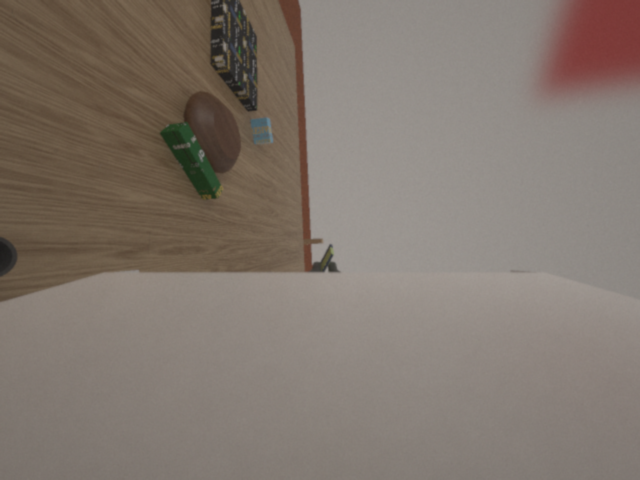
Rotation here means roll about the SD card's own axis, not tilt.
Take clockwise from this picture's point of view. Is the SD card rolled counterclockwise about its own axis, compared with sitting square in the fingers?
no

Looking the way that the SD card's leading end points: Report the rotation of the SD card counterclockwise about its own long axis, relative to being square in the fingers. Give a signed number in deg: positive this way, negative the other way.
-27
